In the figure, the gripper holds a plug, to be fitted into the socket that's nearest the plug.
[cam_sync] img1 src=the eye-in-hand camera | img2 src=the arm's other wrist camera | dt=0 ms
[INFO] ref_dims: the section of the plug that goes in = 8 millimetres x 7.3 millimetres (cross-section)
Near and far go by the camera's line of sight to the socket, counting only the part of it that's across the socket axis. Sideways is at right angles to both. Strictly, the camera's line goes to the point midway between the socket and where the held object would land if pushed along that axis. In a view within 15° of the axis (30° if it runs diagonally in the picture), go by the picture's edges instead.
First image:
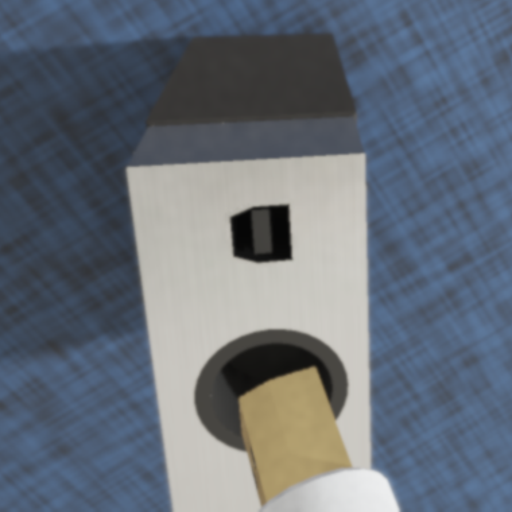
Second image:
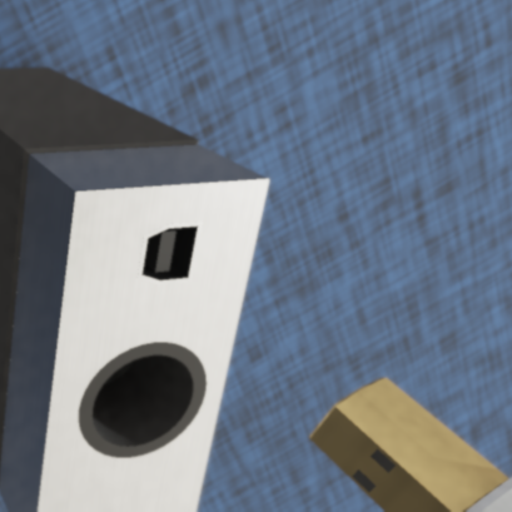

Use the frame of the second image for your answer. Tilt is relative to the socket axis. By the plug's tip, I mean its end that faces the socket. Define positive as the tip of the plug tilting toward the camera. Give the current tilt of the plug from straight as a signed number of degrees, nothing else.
21.3
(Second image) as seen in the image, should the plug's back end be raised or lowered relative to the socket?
it should be raised.
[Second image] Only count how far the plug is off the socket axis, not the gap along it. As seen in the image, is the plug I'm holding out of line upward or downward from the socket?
downward
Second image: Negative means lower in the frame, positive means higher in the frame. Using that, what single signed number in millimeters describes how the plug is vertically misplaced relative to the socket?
-1.6 mm
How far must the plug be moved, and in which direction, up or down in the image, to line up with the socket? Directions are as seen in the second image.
1.6 mm up
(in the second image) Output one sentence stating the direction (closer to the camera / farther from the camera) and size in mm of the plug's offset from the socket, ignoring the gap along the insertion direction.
The plug is 3.9 mm farther from the camera.
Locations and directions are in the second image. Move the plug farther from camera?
No
